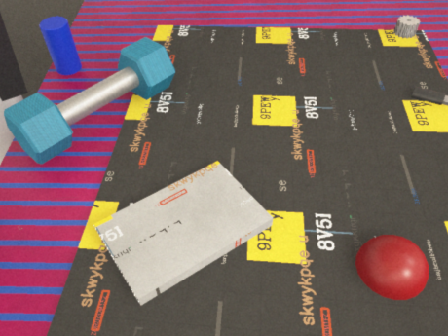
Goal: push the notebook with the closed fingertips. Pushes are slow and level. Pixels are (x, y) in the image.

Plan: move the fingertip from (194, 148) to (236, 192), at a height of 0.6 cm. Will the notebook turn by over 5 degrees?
Yes.
